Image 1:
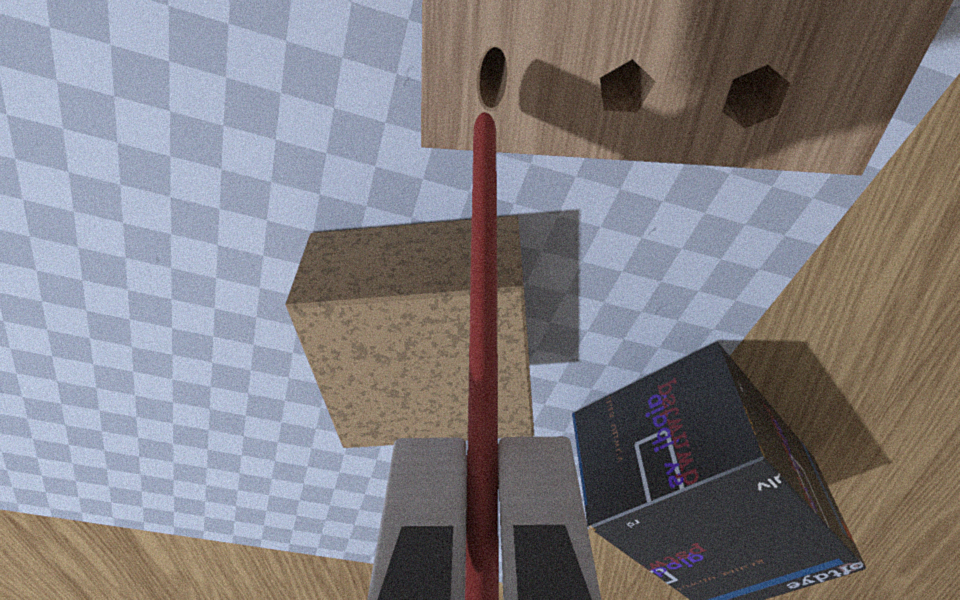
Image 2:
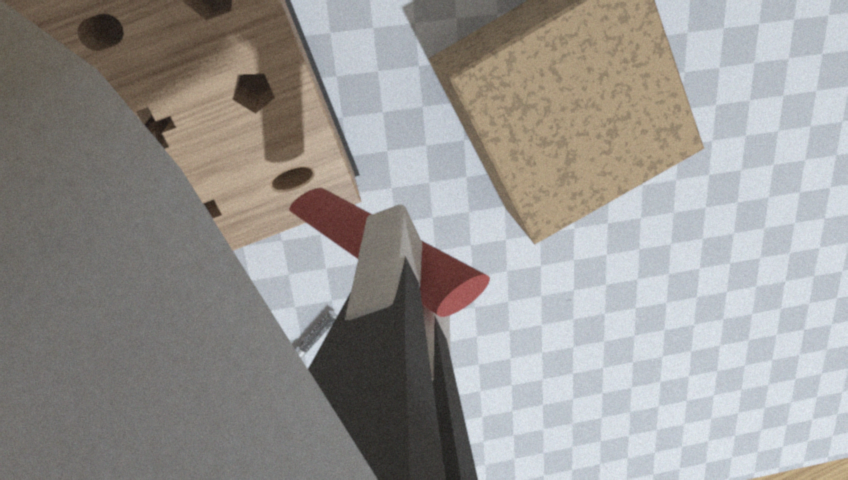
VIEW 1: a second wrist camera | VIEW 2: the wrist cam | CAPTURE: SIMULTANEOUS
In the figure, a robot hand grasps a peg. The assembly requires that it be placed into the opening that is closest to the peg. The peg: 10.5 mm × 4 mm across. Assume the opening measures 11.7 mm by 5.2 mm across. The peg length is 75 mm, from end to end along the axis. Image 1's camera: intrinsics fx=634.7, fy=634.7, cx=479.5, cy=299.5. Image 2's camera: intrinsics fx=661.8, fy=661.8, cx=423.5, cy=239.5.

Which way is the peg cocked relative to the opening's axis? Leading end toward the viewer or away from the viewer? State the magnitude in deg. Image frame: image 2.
8 degrees away

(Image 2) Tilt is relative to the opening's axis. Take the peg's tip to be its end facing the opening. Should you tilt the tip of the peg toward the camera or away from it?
toward

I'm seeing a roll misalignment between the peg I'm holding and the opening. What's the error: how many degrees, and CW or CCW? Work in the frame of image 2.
5° CCW

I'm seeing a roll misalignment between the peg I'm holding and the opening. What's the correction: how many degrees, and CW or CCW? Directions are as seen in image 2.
5° CW

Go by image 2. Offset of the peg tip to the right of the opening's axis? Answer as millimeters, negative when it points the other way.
3.6

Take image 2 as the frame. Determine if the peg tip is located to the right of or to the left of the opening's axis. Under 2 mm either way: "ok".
right
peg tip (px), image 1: (484, 135)
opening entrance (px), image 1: (493, 79)
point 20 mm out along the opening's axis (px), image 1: (495, 127)
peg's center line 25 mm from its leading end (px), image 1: (484, 256)
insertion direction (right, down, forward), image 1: [0.00, -0.65, 0.76]
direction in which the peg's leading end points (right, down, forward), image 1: [0.01, -0.87, 0.50]
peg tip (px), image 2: (307, 200)
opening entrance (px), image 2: (292, 179)
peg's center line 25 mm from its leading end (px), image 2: (344, 222)
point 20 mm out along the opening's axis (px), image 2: (292, 205)
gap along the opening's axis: 16.2 mm
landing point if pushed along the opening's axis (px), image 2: (305, 179)
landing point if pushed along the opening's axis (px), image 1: (484, 96)

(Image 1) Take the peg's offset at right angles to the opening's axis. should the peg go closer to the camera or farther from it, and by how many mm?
closer to the camera, 3.2 mm

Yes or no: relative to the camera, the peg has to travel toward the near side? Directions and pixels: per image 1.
Yes

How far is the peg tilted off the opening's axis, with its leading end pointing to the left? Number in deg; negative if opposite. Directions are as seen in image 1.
-1

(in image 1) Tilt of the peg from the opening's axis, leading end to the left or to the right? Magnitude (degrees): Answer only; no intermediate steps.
1 degree right
